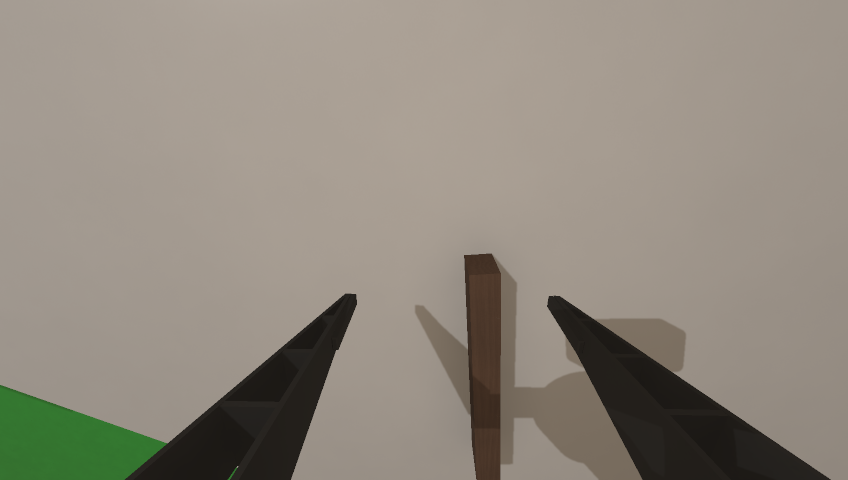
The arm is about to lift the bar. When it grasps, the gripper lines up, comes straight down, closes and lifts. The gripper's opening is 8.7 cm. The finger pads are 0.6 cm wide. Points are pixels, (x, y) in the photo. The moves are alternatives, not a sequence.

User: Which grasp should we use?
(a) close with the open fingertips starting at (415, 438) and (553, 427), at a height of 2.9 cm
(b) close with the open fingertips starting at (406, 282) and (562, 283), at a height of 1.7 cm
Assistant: (b)
